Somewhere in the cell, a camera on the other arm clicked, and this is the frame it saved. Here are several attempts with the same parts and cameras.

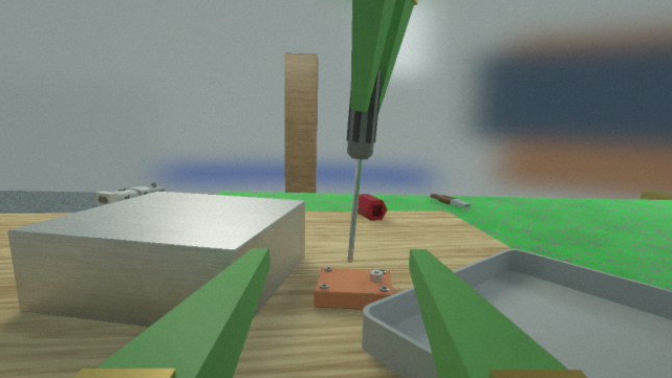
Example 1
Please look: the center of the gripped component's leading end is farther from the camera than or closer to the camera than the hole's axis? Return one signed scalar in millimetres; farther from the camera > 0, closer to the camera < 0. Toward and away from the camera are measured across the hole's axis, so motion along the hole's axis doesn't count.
-0.9
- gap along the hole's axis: 6.5 mm

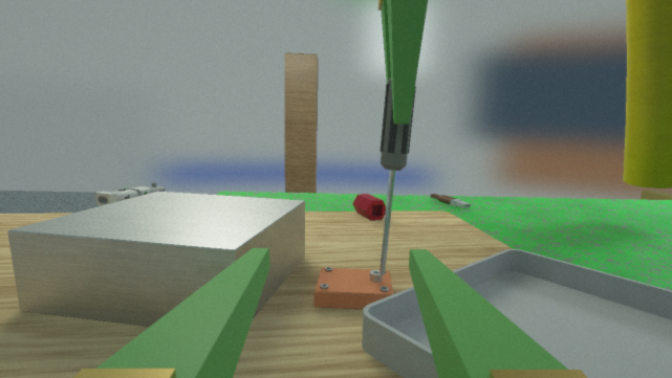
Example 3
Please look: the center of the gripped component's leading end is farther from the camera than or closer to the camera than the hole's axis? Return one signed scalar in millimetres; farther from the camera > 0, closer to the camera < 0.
-4.2
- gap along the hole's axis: 0.7 mm

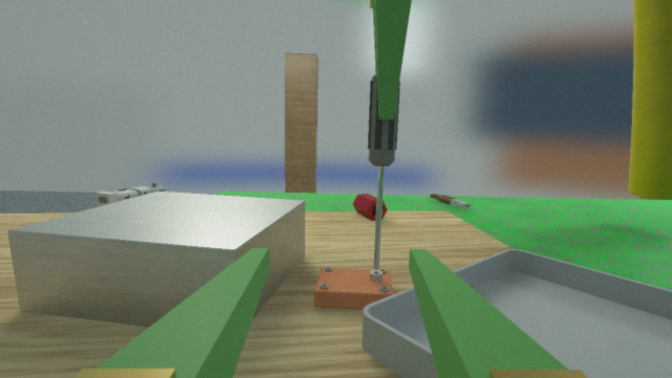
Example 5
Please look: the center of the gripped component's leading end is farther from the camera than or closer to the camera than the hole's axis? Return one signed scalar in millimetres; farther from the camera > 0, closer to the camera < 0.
0.0
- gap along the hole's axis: 2.4 mm

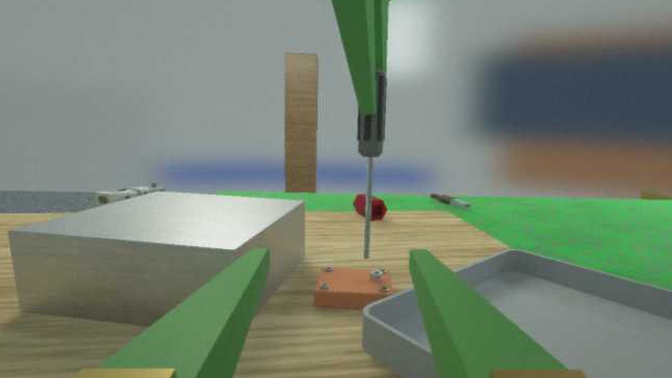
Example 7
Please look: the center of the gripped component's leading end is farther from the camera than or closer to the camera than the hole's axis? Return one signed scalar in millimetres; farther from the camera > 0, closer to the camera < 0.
6.7
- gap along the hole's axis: 6.6 mm

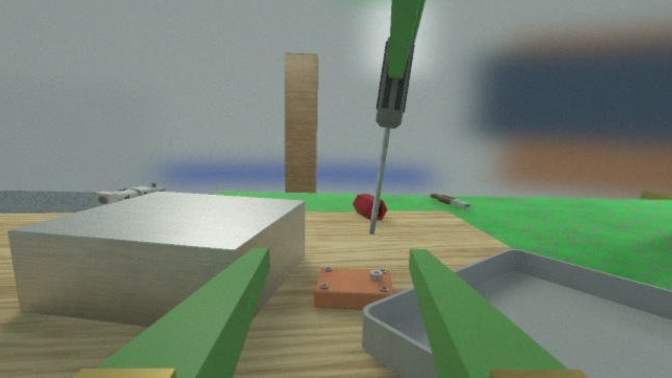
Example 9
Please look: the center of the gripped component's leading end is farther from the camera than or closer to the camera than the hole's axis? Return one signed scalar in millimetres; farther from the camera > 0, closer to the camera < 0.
-1.9
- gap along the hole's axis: 25.9 mm

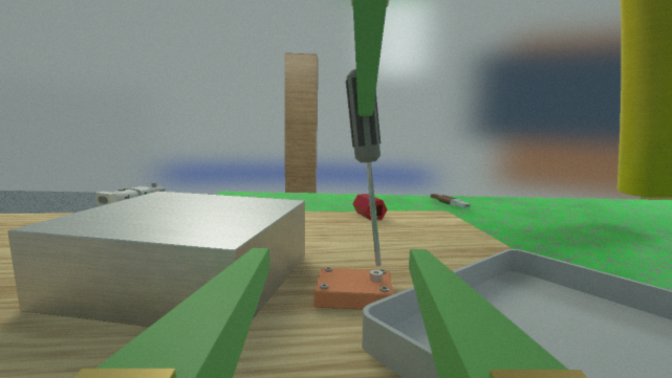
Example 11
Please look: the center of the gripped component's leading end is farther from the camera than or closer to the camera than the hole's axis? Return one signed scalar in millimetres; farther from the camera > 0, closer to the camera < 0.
-0.8
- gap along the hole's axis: 5.0 mm

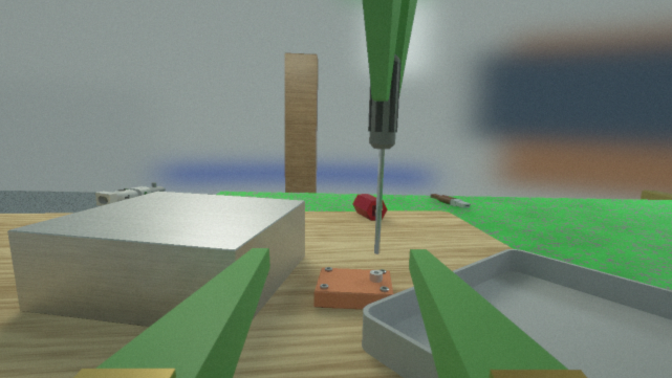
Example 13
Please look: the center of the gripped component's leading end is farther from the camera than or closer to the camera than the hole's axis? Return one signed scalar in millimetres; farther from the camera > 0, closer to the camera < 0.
0.0
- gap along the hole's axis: 12.7 mm

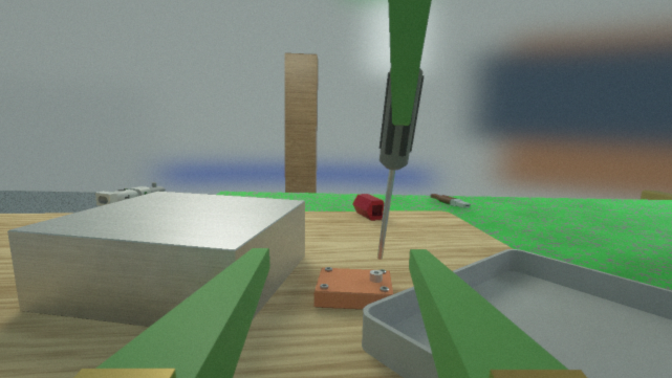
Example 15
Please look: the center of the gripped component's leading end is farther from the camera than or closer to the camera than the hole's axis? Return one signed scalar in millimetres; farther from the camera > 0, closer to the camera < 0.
1.0
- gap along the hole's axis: 9.4 mm
